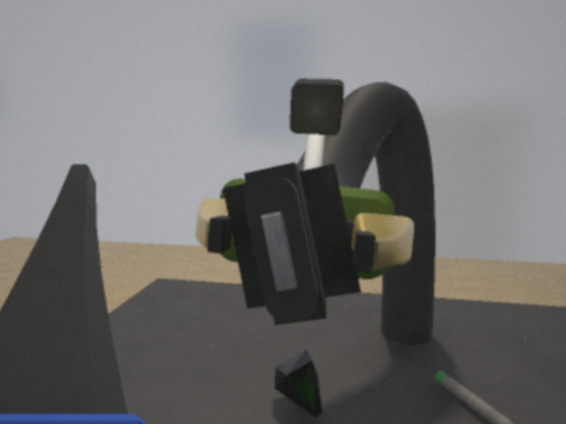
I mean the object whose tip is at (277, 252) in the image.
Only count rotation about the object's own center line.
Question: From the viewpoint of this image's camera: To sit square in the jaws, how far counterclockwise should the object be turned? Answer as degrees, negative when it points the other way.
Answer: -17
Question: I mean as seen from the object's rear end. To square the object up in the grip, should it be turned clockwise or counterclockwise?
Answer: counterclockwise
